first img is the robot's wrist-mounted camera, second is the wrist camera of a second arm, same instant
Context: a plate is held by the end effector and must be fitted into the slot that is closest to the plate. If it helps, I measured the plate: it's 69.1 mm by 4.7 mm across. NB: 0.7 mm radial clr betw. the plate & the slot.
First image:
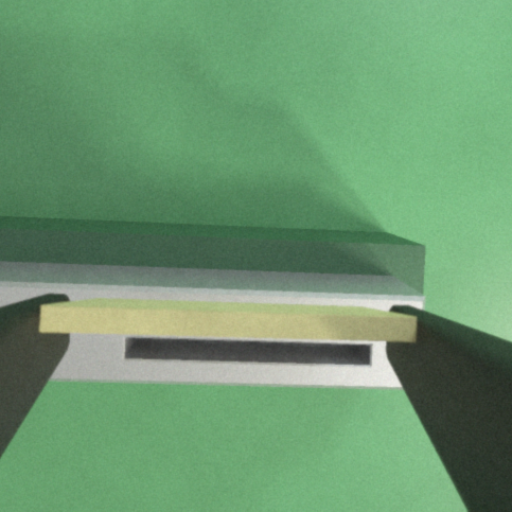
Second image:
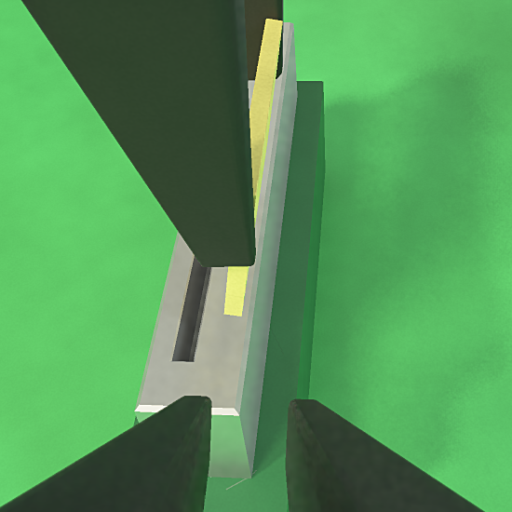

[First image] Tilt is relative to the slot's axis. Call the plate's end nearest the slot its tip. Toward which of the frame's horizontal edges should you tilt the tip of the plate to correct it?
Toward the top edge
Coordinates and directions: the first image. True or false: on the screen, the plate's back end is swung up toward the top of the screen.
True
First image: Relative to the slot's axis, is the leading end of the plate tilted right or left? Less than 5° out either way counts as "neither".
neither
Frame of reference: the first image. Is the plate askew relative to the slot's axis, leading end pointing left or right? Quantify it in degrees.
Left, 1.3°
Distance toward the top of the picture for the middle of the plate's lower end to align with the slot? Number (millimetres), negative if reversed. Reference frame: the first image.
-14.9
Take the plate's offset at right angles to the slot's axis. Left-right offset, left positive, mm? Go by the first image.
4.8 mm
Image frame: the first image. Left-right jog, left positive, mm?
-4.8 mm
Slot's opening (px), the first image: (249, 352)
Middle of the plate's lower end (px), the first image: (231, 311)
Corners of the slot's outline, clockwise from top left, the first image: (125, 338), (371, 345), (370, 365), (124, 359)
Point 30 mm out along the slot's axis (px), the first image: (251, 389)
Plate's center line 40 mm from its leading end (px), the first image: (232, 322)
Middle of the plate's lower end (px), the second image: (247, 221)
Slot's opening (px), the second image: (201, 264)
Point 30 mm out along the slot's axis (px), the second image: (187, 192)
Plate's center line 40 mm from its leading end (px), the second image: (259, 115)
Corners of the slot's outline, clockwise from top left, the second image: (209, 184), (227, 185), (193, 360), (171, 359)
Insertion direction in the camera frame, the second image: [0.03, 0.65, 0.76]
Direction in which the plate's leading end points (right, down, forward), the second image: [-0.14, 0.63, 0.76]
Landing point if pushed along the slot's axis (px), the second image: (251, 251)
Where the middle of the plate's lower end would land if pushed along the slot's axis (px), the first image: (232, 300)
